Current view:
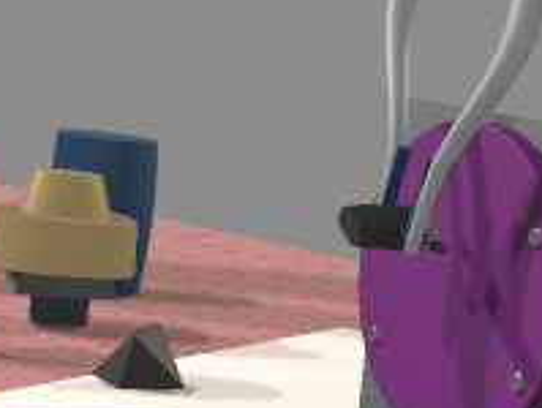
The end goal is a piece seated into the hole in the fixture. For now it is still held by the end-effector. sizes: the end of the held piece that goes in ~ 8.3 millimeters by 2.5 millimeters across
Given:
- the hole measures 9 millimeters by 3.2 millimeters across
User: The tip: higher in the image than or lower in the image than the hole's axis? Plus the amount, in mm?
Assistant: 5.5 mm higher

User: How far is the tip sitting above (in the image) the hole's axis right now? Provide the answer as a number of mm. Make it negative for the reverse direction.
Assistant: 5.5

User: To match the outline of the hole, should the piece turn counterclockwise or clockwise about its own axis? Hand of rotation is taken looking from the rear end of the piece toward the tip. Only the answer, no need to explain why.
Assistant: Counterclockwise

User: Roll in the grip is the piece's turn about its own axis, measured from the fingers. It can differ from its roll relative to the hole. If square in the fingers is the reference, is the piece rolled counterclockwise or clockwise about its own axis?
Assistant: Clockwise

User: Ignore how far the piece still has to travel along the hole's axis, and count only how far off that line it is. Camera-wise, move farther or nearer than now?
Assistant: Farther
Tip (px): (434, 228)
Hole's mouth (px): (437, 247)
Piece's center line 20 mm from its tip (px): (378, 227)
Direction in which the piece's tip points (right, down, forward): [0.78, -0.08, 0.62]
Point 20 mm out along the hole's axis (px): (382, 245)
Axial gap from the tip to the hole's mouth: 7.6 mm
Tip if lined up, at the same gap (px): (417, 246)
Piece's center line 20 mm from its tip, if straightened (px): (378, 225)
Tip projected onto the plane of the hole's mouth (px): (455, 229)
